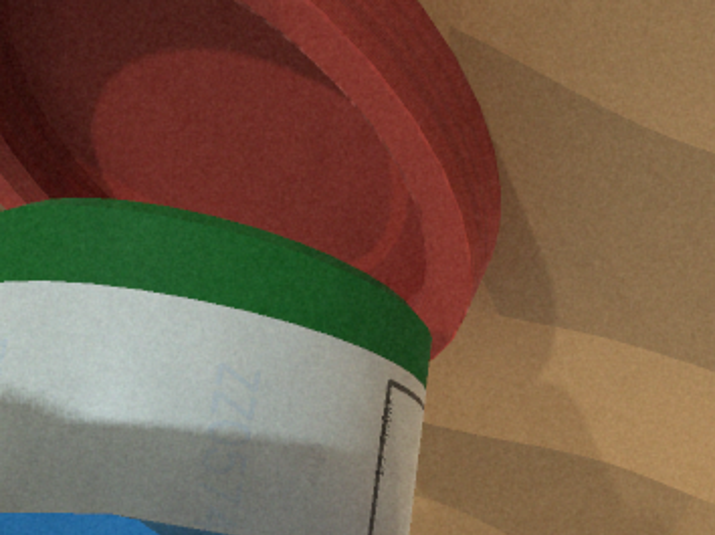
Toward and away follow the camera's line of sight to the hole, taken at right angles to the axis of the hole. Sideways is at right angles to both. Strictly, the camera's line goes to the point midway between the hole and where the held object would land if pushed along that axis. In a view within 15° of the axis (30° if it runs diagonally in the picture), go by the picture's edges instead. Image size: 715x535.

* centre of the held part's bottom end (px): [239, 294]
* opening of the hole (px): [211, 203]
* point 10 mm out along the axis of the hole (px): [171, 249]
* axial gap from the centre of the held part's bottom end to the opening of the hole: 12 mm
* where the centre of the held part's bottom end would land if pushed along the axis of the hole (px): [280, 239]

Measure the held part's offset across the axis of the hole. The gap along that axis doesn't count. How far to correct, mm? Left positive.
9 mm

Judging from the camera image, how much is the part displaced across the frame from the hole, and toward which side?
9 mm toward the right

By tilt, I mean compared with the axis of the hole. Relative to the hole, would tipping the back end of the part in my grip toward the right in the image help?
No

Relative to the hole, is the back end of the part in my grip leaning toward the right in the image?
Yes

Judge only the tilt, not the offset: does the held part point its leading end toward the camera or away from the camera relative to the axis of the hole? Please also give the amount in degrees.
toward, 13.7 degrees

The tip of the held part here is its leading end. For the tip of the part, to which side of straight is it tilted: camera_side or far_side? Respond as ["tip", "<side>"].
["tip", "camera_side"]
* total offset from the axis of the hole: 9 mm
